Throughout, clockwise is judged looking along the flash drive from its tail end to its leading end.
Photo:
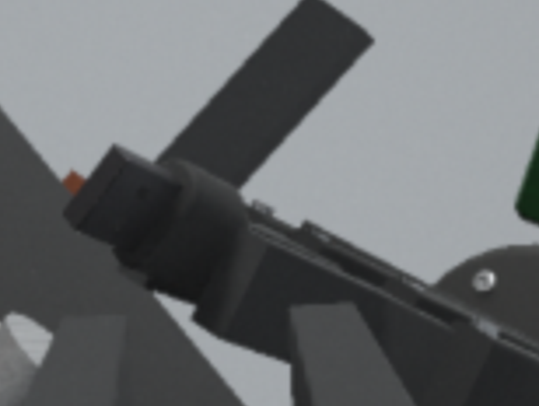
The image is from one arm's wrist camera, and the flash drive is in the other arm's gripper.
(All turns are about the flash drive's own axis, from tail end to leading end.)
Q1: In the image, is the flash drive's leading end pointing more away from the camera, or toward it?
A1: toward
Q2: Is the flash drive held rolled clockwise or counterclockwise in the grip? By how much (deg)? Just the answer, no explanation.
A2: counterclockwise, 13 degrees
